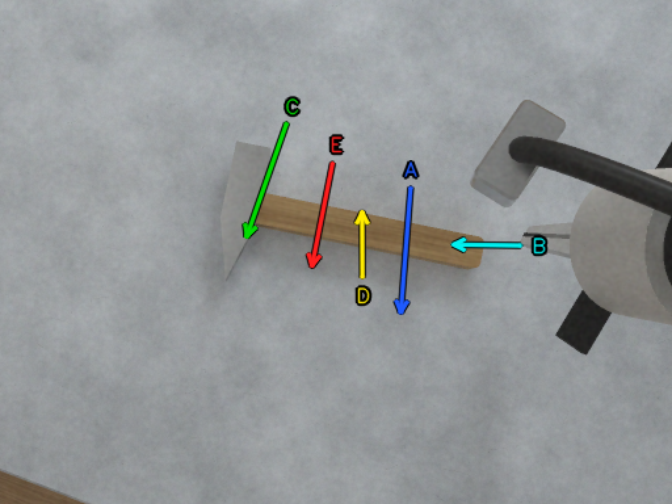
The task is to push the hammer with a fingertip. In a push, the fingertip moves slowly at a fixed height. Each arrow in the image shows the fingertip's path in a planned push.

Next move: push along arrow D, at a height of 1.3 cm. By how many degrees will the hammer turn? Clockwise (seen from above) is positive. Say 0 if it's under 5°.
-19
